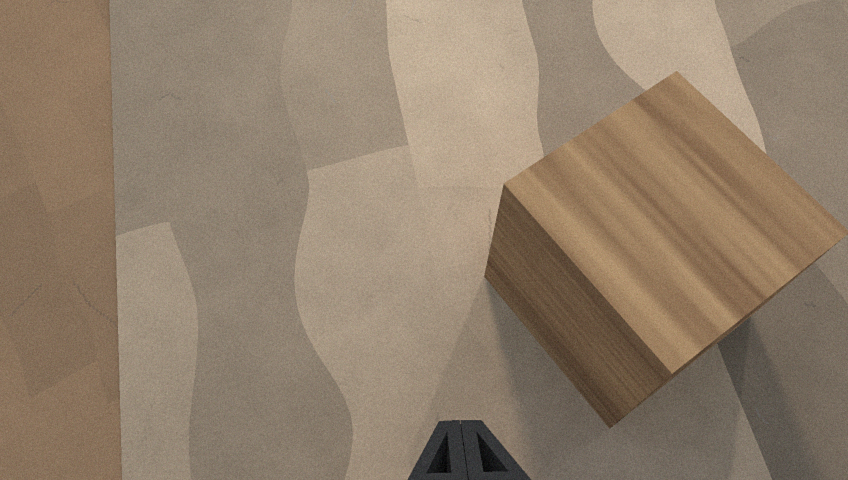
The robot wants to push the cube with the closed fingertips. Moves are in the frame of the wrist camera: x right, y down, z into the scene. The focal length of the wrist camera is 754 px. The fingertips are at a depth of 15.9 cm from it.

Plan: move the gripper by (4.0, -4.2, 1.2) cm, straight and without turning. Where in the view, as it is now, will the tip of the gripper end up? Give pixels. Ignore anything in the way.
(633, 240)

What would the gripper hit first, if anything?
The cube
